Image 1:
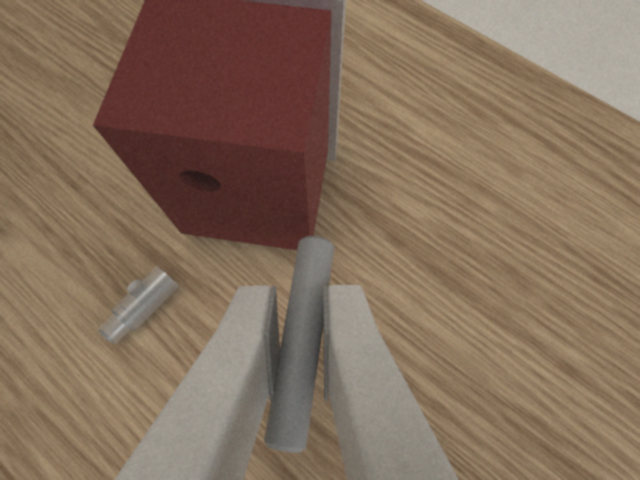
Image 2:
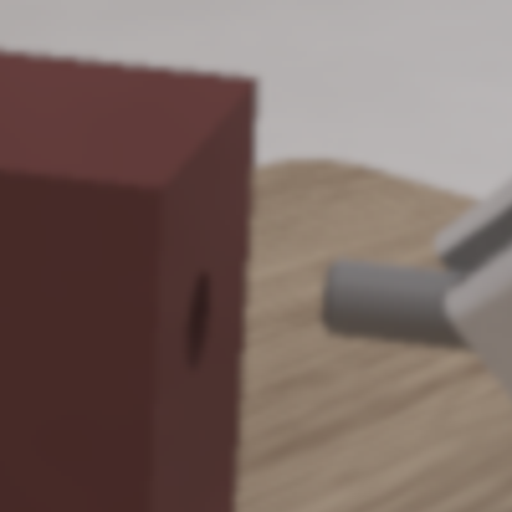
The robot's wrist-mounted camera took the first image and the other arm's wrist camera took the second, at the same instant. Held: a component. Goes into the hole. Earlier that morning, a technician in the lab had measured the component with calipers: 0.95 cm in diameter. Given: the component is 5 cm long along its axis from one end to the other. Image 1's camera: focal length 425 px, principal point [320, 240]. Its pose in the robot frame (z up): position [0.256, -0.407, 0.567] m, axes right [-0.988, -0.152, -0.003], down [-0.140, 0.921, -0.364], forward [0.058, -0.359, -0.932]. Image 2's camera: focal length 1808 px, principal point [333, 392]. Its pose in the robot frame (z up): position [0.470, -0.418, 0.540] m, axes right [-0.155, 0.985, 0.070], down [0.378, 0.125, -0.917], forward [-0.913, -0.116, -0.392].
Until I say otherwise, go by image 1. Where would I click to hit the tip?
[317, 241]
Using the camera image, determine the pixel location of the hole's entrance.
[200, 181]
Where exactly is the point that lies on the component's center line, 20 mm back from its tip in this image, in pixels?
[305, 316]
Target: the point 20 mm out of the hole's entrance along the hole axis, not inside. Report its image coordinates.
[179, 253]
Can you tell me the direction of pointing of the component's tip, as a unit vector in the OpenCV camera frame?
[0.14, -0.92, 0.36]
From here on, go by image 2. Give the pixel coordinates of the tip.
[326, 296]
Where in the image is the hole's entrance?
[198, 321]
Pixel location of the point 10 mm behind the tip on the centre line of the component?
[406, 305]
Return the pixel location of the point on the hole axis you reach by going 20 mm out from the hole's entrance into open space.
[385, 344]
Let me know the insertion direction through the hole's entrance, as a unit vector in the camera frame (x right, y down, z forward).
[-0.99, -0.12, 0.12]
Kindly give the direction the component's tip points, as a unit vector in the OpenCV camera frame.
[-0.99, -0.12, 0.11]
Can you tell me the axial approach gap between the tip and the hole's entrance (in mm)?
9.1
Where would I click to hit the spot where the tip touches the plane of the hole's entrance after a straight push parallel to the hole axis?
[253, 287]
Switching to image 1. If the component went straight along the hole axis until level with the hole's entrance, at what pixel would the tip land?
[322, 210]
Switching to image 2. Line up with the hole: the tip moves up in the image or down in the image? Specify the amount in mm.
4.6 mm down
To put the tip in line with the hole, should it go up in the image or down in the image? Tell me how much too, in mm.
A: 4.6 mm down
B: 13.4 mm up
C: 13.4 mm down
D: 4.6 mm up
A
